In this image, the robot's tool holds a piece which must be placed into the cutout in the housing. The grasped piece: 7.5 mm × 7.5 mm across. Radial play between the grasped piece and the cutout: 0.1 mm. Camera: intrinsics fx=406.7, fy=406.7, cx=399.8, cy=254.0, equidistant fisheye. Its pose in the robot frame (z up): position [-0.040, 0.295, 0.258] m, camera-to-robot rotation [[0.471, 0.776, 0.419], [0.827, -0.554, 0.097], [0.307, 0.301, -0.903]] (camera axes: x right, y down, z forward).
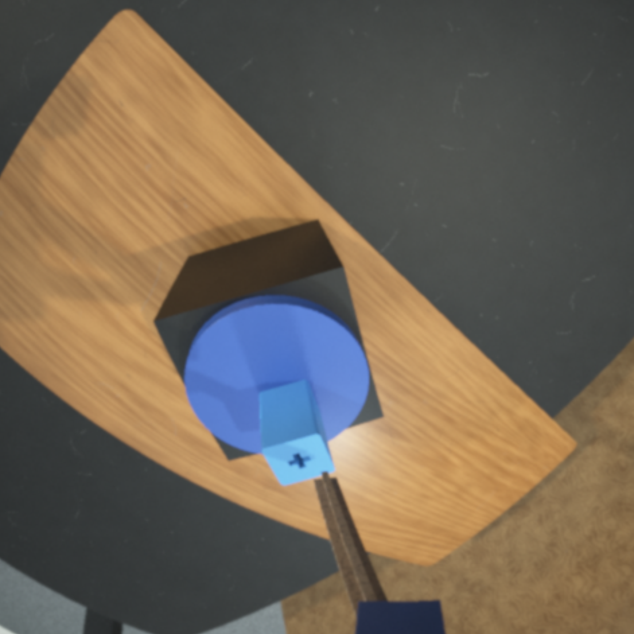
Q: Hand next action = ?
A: Swing the piece's tail end 16.4° away from the camera, pivoting on its tip. Turn it 15.4° counterclockwise, as seen from its tail end. Shift the piece 7.2 mm left and 0.8 mm away from the camera. Then slide it straight in.

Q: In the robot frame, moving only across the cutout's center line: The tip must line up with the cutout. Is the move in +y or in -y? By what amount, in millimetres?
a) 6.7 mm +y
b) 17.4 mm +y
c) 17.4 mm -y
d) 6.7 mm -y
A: d

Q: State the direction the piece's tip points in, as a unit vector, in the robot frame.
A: [0.23, -0.16, -0.96]

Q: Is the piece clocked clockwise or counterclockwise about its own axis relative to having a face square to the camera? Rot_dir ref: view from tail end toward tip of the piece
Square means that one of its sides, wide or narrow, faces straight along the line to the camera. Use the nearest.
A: Clockwise

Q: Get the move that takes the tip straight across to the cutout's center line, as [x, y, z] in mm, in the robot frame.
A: [-2.8, -6.7, 0.0]

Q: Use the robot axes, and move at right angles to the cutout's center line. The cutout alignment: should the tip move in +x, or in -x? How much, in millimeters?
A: -x, 2.8 mm

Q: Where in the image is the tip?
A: (325, 480)

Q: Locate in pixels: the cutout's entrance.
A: (299, 461)

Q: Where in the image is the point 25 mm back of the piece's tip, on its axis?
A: (340, 526)

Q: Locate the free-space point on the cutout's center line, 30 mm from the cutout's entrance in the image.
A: (312, 530)

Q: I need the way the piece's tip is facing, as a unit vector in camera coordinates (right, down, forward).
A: [-0.32, -0.02, 0.95]

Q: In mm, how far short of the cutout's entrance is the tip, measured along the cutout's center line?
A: 11.6 mm

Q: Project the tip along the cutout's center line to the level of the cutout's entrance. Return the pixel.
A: (319, 456)

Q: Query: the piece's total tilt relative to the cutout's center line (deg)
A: 16.5°
